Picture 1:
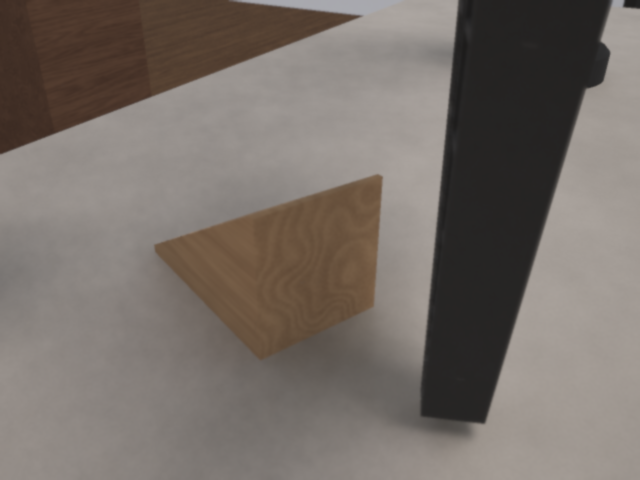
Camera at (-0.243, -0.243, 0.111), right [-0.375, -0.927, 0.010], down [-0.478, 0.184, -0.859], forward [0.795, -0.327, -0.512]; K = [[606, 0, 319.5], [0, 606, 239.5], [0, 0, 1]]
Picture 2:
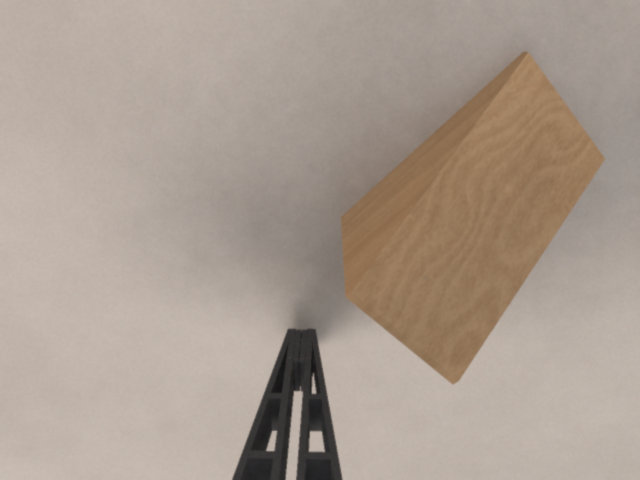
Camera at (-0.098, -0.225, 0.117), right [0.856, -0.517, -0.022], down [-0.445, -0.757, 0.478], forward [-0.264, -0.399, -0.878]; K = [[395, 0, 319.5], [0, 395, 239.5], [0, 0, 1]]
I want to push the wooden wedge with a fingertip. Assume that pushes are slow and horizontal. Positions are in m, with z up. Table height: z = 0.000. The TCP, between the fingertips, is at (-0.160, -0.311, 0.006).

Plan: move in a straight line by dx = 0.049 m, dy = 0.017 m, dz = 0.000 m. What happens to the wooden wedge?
It slides along with almost no turn.

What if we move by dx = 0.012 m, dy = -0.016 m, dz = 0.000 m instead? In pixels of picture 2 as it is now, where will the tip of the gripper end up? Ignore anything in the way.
(350, 358)

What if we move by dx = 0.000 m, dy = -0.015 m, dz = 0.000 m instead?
(322, 368)
